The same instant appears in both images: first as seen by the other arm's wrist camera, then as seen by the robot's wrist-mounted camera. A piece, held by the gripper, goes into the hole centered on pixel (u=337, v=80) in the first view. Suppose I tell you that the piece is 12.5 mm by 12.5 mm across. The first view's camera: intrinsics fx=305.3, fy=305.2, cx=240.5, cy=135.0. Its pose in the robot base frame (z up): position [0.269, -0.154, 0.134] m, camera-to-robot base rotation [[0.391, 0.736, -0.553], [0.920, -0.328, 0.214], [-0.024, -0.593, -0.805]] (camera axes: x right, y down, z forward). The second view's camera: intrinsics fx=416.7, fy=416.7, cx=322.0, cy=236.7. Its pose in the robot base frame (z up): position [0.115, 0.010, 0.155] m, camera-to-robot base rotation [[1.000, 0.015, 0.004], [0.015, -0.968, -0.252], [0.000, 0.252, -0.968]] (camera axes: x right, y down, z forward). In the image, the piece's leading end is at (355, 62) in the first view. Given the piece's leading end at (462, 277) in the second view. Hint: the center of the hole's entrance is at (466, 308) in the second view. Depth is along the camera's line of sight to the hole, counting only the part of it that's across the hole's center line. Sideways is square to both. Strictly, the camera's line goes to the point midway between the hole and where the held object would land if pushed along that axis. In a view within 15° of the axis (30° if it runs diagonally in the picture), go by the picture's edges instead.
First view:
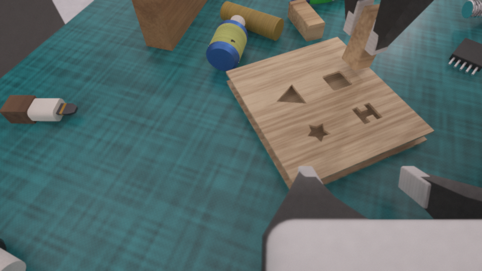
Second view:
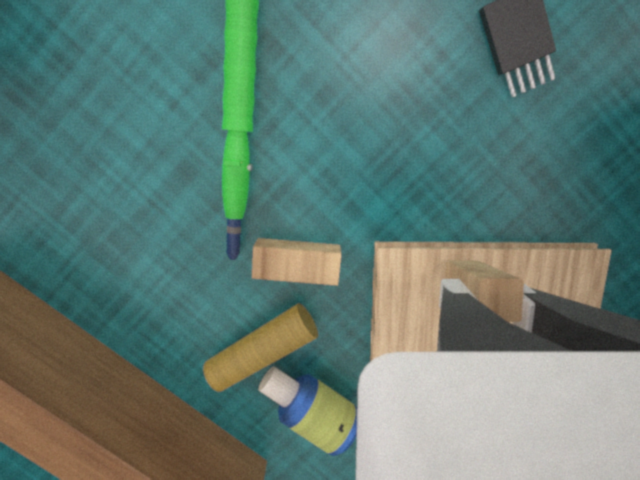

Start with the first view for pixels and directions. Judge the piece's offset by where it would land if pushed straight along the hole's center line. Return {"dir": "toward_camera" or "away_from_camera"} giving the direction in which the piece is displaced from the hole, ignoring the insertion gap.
{"dir": "away_from_camera"}
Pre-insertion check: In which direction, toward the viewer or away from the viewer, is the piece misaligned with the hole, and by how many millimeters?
Away from the viewer, 13 mm
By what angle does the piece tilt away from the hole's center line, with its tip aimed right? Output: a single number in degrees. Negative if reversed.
-6
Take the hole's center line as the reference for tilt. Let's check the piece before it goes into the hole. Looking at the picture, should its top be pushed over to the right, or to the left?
Left
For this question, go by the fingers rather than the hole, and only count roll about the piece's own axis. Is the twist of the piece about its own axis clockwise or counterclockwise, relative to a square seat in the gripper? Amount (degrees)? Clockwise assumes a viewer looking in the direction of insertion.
0°
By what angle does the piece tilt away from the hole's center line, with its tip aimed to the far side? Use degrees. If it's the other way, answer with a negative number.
-6
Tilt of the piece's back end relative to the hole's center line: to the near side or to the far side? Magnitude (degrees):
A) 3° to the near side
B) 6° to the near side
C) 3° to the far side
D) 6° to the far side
D
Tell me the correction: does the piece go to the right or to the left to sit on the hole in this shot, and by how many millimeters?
To the left, 7 millimeters
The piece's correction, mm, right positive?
-7 mm
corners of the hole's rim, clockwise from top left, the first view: (321, 76), (340, 70), (353, 84), (334, 90)
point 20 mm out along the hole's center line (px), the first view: (346, 52)
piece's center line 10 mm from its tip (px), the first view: (362, 47)
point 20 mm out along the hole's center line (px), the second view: (486, 333)
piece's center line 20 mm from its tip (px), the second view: (485, 291)
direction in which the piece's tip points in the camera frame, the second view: [-0.01, -0.11, 0.99]
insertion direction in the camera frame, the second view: [0.00, -0.25, 0.97]
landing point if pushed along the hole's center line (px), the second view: (458, 273)
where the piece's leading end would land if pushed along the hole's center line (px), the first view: (353, 68)
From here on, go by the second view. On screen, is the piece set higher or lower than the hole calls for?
higher
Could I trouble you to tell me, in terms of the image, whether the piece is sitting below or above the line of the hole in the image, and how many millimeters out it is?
Above, 14 mm
